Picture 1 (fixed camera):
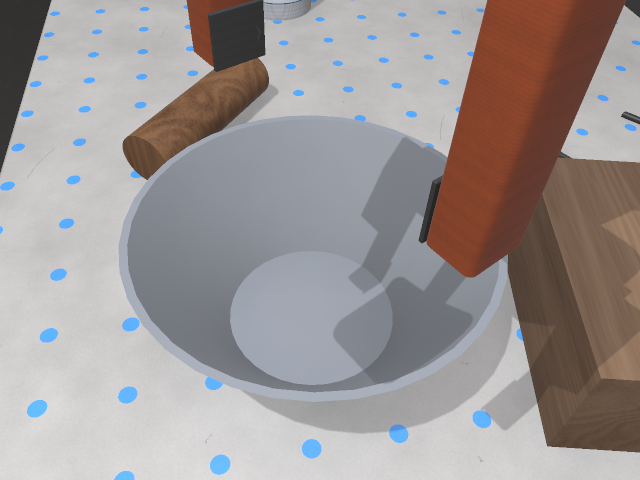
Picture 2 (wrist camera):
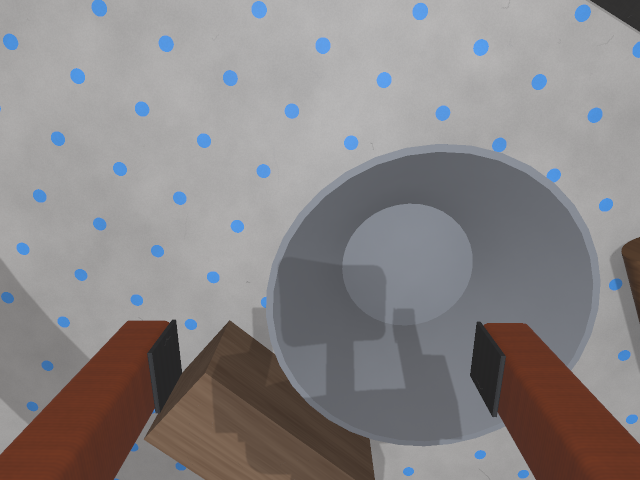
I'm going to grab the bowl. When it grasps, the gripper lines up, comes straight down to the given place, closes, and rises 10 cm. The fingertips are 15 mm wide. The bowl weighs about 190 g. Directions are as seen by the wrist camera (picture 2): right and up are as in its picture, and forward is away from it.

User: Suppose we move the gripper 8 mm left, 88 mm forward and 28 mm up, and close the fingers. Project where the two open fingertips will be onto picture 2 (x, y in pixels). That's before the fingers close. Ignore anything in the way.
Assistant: (227, 237) and (385, 237)

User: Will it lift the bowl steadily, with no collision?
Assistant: No.

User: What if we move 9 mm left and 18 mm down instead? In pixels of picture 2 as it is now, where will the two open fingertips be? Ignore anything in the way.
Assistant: (145, 417) and (438, 420)

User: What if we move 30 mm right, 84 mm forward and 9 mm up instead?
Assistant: (309, 278) and (471, 279)

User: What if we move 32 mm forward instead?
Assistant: (212, 321) and (437, 323)

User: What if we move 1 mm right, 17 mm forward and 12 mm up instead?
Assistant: (201, 289) and (453, 291)
